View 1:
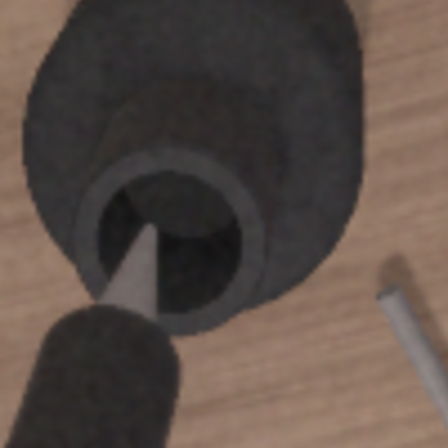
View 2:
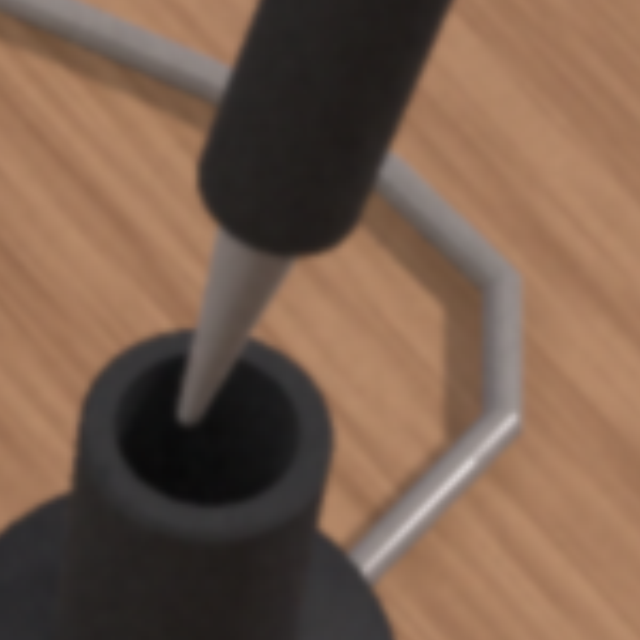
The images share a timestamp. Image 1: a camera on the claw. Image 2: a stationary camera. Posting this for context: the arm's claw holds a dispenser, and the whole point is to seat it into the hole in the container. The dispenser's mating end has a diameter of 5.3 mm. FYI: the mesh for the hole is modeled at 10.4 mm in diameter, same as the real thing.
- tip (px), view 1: x=149, y=231
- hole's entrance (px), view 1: x=169, y=243
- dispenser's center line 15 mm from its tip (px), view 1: x=120, y=335
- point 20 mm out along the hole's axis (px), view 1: x=143, y=341
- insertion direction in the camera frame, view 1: [0.04, -0.49, 0.87]
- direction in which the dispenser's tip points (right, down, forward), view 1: [0.08, -0.61, 0.79]
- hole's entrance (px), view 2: x=206, y=429
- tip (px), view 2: x=188, y=416
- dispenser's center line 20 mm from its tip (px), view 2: x=282, y=181
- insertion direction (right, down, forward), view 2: [-0.01, 0.40, 0.92]
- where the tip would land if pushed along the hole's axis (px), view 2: x=182, y=453
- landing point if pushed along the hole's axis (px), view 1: x=154, y=217
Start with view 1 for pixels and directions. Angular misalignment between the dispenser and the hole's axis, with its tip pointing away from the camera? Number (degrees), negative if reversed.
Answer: -9
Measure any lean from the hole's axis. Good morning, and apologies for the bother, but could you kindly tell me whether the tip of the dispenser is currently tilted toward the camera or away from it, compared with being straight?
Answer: Toward
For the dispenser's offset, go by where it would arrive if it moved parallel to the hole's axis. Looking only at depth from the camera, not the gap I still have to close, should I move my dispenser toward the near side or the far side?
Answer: Toward the far side.
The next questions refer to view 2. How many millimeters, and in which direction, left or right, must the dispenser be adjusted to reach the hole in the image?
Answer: 1.1 mm, right
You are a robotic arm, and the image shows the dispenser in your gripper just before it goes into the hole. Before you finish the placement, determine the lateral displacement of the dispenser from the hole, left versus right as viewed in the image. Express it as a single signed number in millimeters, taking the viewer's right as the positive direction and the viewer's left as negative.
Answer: -1.1 mm
